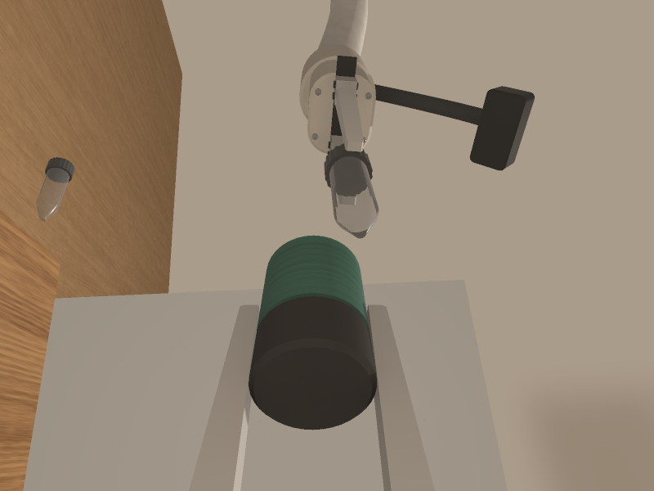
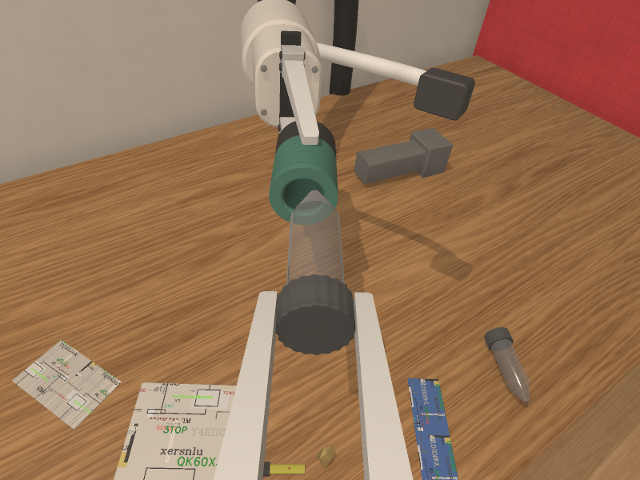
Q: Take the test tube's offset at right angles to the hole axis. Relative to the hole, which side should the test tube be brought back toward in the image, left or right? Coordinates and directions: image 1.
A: Left

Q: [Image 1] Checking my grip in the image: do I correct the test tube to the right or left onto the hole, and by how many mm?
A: Left, 20.5 mm

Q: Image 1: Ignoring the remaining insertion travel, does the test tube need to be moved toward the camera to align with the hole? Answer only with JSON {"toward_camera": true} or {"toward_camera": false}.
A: {"toward_camera": false}

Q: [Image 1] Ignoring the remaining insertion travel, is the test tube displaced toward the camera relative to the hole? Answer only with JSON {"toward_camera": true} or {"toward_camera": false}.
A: {"toward_camera": true}
